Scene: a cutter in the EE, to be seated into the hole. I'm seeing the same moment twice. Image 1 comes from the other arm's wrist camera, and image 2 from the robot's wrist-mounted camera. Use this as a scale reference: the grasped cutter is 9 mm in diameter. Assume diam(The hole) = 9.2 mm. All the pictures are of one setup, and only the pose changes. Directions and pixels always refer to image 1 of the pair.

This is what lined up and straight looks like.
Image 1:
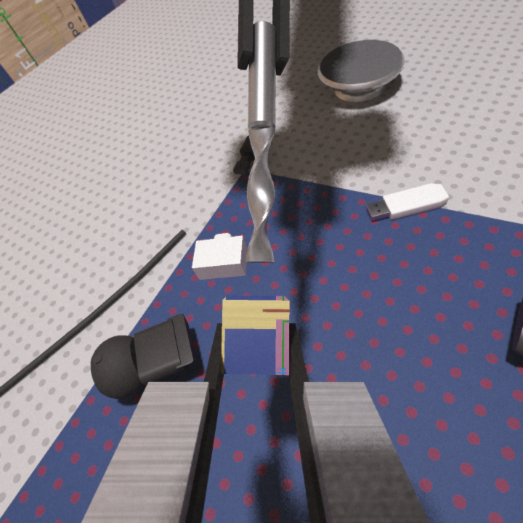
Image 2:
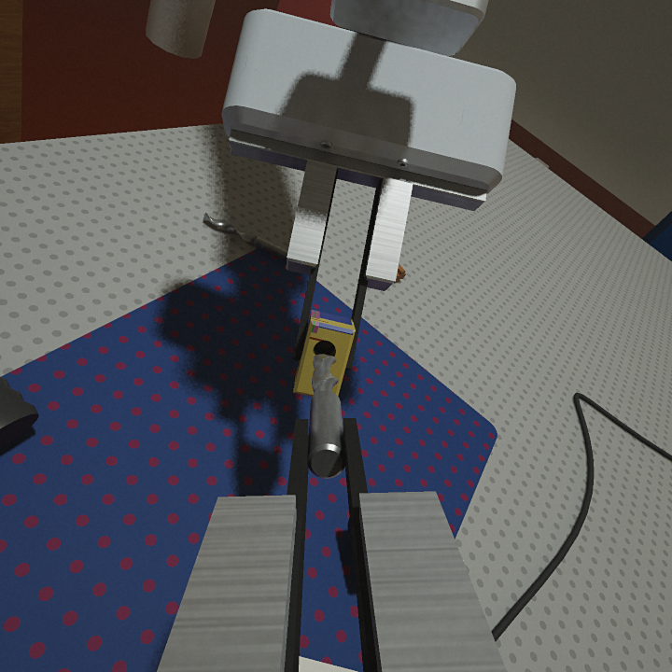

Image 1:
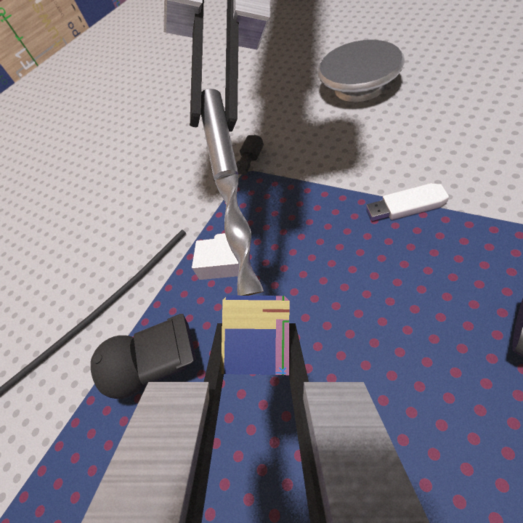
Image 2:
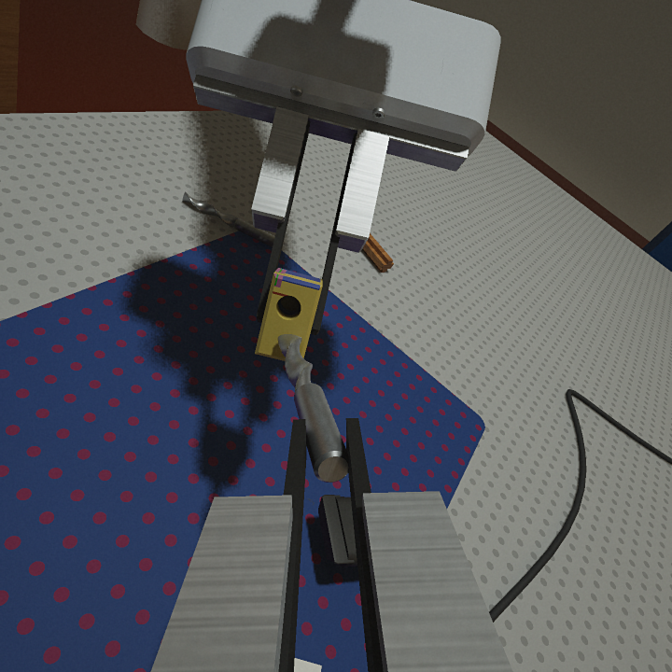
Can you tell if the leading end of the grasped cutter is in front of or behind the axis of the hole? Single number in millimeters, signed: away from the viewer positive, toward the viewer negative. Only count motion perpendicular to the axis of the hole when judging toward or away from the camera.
11
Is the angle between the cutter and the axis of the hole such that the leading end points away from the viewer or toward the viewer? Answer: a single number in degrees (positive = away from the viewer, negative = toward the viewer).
-7
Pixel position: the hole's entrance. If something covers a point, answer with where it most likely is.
[259, 296]

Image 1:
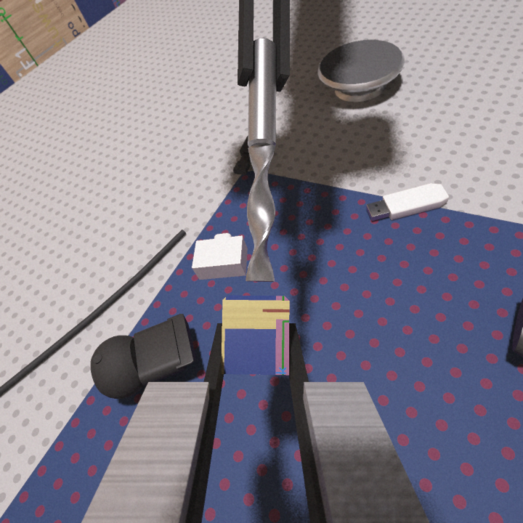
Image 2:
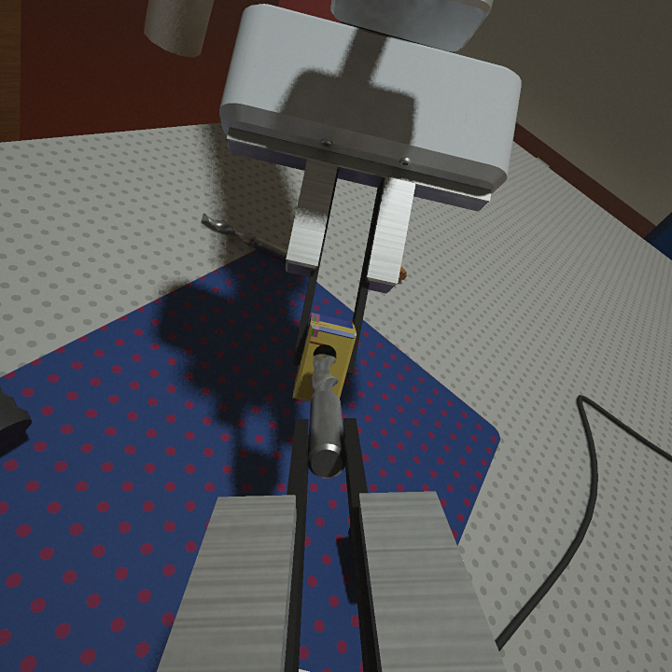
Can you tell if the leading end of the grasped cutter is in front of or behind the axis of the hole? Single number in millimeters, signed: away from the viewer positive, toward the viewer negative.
0
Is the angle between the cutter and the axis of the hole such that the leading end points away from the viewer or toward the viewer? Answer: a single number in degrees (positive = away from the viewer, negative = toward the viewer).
0
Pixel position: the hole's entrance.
[259, 296]
